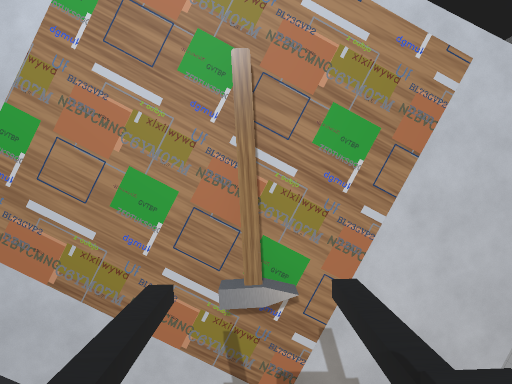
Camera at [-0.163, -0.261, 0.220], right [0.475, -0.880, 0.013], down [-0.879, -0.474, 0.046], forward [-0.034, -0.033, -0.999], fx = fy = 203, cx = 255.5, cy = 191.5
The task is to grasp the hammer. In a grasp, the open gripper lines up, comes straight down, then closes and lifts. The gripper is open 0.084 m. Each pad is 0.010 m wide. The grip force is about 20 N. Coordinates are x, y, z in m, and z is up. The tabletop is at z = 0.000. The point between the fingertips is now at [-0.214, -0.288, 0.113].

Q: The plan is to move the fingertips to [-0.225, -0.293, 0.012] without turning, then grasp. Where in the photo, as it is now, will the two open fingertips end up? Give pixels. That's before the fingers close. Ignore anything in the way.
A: [211, 251] and [292, 248]

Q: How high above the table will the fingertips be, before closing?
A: 0.012 m

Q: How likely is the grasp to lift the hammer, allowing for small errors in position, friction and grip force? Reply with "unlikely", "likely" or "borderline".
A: borderline
